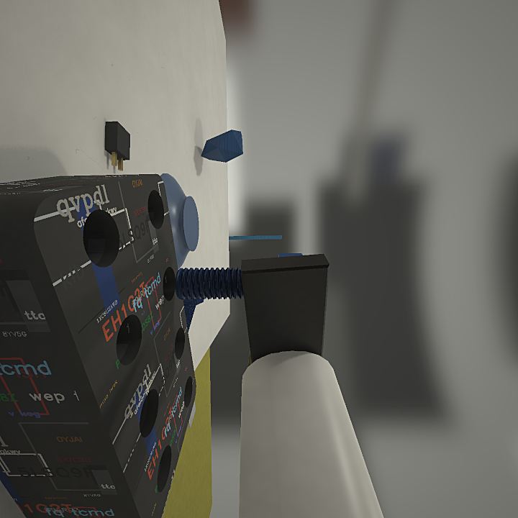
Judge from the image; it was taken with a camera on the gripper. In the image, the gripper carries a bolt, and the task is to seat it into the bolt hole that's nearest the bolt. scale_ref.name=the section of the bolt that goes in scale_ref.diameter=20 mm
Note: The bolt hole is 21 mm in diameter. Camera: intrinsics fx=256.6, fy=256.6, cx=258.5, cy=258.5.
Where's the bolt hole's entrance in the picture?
[169, 283]
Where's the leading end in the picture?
[180, 283]
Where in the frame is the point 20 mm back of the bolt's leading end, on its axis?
[212, 283]
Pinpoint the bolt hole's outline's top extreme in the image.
[169, 266]
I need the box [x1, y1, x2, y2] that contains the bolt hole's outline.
[162, 266, 175, 301]
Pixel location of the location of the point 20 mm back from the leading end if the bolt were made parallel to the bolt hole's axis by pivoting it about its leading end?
[212, 283]
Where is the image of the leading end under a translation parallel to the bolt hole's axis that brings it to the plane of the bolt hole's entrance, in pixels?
[169, 283]
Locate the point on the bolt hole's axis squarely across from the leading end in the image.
[180, 283]
